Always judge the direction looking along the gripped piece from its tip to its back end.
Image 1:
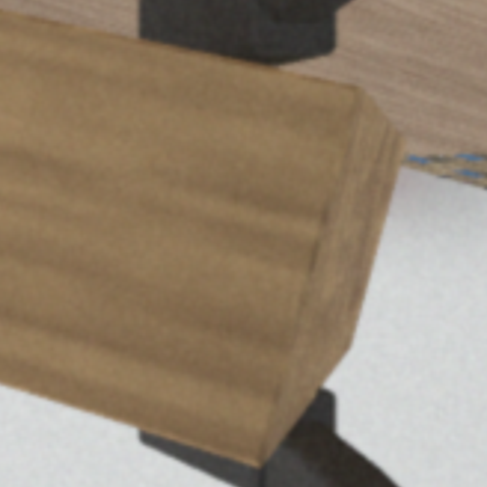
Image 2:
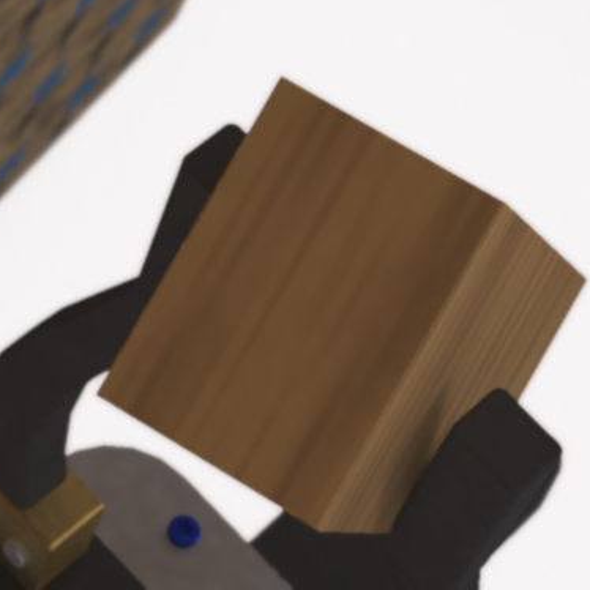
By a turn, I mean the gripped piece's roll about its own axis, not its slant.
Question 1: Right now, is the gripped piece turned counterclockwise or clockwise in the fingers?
Counterclockwise

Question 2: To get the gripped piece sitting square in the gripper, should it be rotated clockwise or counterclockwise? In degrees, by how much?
14 degrees clockwise

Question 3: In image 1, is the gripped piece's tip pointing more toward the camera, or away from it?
Away
